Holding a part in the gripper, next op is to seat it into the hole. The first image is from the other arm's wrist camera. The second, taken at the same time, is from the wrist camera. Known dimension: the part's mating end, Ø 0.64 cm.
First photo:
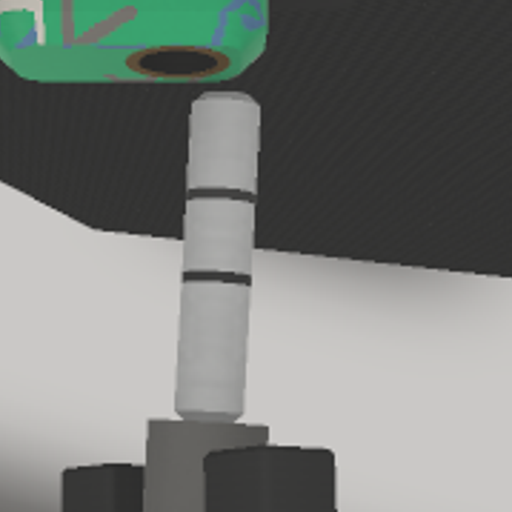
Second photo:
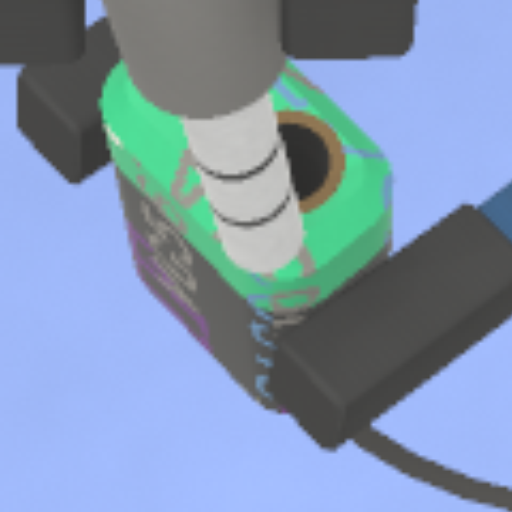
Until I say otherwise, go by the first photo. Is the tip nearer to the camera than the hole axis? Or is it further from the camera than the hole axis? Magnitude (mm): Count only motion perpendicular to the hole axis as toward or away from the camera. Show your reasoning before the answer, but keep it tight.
The first photo: tip at [226, 96], hole at [178, 62]
The second photo: tip at [264, 240], hole at [285, 162]
Let g be the gap along the axis, d the offset away from the first photo's camera, and s the offset to the right in the first photo
s ≈ 4.4 mm
In the first photo it looks 3.1 mm out along the axis: 0.95 g + 0.3 d = 3.1
In the second photo it looks -2.0 mm across the axis (right is positive): -0.78 d + 0.63 s = -2.0
Solving: g = 1.3 mm, d = 6.1 mm
Answer: further, 6.1 mm
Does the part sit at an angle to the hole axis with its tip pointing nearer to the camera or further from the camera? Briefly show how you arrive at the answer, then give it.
If it were straight, the part would be seen about 74° from end-on
It's seen about 77° from end-on
Its back end leans 77 - 74 = 3° further from the camera, so its tip points nearer to the camera
Answer: nearer
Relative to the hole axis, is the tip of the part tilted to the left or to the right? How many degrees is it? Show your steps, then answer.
Tip at [226, 96]
30 mm back along its center line: [208, 422]
If it were straight, that would be at [227, 422]
The difference has a component of 19.1 px to the left
At about 11.1 px/mm, that's 19.1 / 11.1 = 1.7 mm
Its back end leans asin(1.7 / 30) = 3° that way, so its tip points to the right
Answer: right, 3 degrees
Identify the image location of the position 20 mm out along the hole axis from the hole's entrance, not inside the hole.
[177, 286]
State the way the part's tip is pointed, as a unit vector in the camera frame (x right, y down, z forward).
[0.06, -1.00, 0.06]
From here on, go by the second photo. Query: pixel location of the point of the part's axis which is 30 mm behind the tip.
[207, 43]
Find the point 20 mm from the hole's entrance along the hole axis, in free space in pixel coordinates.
[277, 31]
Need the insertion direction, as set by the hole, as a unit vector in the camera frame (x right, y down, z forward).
[0.06, 0.32, 0.94]
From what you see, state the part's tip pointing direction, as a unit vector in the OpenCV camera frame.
[0.15, 0.32, 0.94]
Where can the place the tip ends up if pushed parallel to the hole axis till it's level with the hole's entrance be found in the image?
[265, 247]
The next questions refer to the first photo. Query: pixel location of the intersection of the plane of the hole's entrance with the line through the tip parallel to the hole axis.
[226, 82]
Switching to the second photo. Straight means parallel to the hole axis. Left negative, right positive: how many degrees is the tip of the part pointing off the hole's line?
5°
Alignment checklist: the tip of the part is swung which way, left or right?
right
